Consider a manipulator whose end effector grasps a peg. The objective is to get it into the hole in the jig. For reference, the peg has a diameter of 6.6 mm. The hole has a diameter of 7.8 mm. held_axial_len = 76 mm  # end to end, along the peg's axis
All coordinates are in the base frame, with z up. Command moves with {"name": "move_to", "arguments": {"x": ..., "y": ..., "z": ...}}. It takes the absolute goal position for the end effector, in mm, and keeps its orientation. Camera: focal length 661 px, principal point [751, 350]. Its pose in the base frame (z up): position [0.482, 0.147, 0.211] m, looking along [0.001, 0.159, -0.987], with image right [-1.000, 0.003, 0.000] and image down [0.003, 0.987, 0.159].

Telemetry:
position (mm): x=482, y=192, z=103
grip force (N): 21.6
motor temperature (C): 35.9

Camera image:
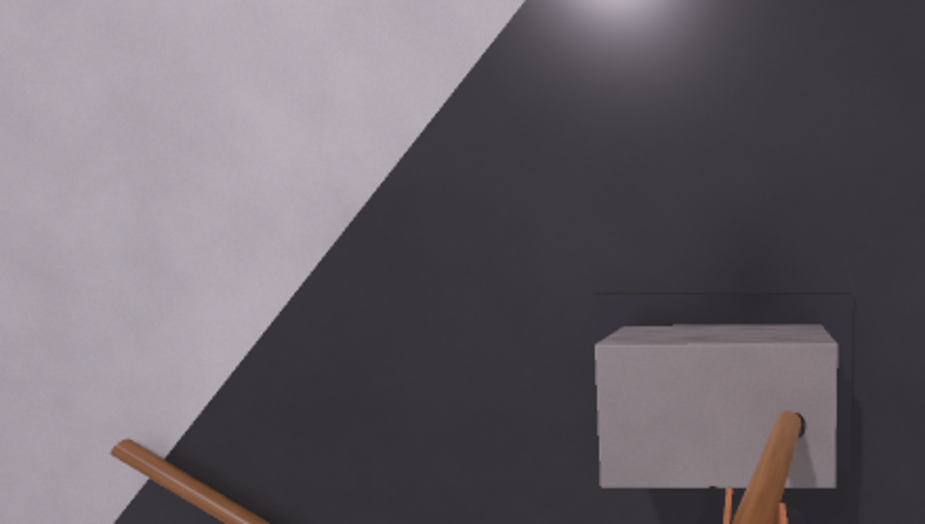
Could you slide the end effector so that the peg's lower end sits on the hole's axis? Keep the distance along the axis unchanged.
{"name": "move_to", "arguments": {"x": 481, "y": 193, "z": 103}}
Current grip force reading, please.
21.6 N
